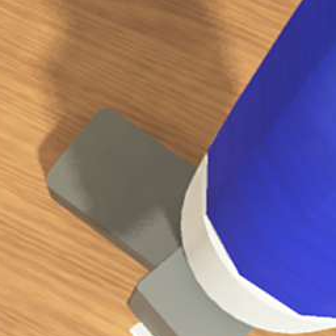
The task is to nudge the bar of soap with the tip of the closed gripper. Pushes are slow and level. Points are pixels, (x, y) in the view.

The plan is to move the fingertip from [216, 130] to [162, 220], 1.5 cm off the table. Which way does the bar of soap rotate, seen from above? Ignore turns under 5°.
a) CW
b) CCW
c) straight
a
